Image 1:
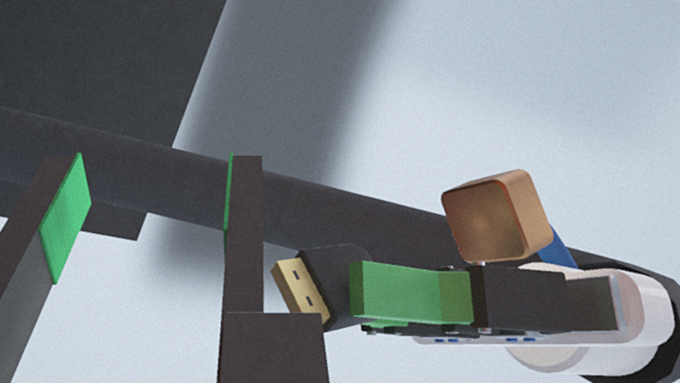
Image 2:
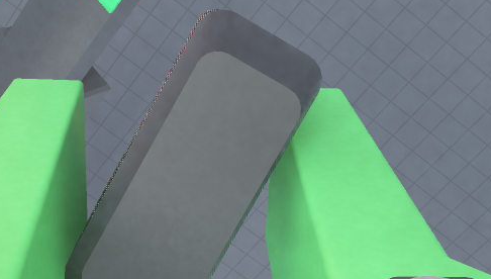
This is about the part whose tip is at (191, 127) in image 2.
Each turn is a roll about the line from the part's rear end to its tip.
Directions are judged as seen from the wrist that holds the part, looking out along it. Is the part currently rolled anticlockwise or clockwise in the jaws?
Clockwise
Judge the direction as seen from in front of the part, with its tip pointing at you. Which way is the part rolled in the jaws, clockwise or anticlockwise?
Anticlockwise
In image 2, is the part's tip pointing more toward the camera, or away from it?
Away
